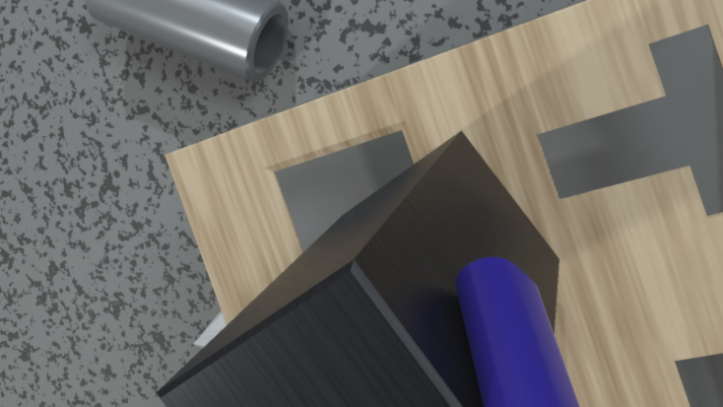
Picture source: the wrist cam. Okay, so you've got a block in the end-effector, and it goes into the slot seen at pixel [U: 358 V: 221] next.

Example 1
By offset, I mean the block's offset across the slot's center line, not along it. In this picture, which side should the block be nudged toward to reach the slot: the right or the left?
It should be nudged toward the left.
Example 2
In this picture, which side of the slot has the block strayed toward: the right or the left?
It has strayed toward the right.
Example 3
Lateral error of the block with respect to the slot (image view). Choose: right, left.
Right
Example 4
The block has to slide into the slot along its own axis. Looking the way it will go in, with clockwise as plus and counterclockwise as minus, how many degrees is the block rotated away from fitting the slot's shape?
-17.7°
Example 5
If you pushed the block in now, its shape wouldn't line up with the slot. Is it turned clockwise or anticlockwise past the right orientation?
It's turned anticlockwise past it.
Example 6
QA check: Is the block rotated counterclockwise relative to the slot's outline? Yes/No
Yes
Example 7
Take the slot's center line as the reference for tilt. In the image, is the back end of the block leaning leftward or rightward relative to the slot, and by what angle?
Rightward, 1.8°
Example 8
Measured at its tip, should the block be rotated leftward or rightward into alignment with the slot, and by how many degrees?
Rightward, 1.8°
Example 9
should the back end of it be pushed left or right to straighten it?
left
